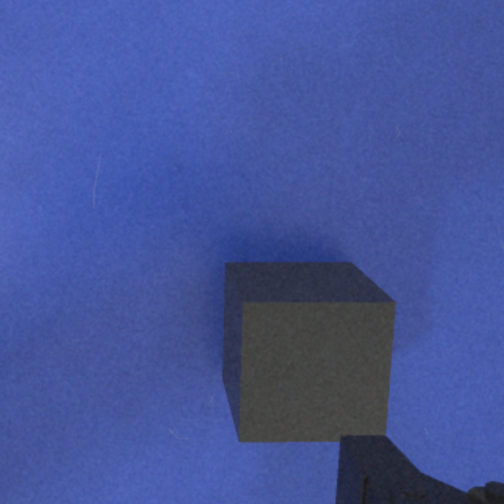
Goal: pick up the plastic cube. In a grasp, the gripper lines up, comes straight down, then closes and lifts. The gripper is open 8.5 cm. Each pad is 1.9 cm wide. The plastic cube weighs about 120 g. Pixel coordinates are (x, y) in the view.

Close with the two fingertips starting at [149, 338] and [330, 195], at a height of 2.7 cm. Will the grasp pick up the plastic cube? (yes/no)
no
